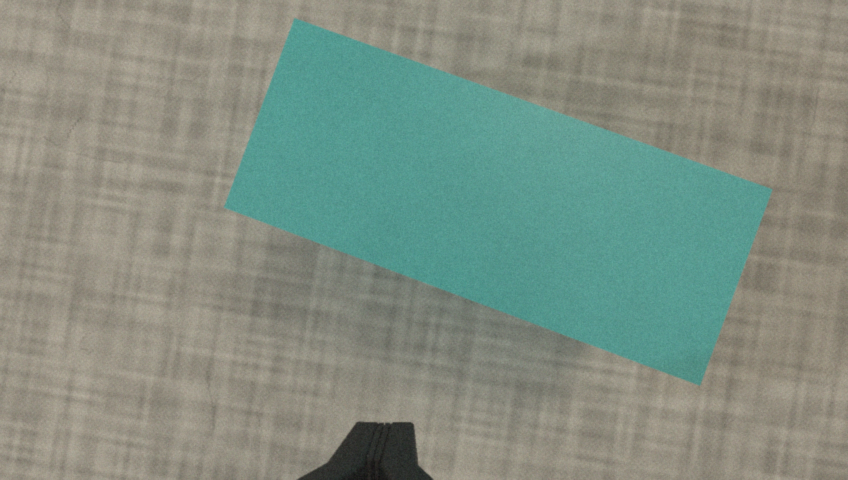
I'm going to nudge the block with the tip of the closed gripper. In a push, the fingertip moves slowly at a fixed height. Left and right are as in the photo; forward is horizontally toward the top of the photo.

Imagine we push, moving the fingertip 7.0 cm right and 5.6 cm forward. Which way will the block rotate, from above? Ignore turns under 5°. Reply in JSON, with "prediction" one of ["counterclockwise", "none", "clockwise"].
{"prediction": "counterclockwise"}
